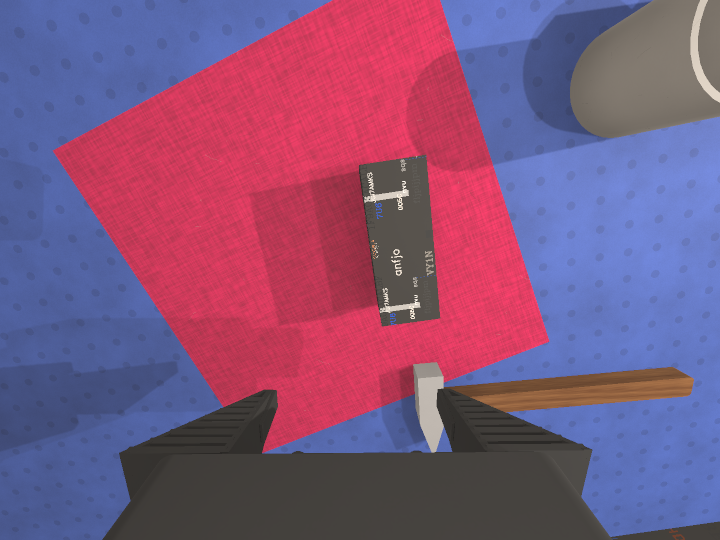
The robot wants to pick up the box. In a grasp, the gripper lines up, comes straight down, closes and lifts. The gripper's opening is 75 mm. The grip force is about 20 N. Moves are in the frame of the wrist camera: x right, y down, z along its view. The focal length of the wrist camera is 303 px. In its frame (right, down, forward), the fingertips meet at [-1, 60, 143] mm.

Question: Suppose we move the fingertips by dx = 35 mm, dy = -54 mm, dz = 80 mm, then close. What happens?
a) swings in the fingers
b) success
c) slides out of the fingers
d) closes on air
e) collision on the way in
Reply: b

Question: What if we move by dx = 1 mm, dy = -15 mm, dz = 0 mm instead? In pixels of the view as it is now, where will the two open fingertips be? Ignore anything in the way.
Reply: [279, 365] and [438, 364]

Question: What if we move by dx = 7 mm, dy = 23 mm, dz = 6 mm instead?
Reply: [294, 440] and [447, 439]
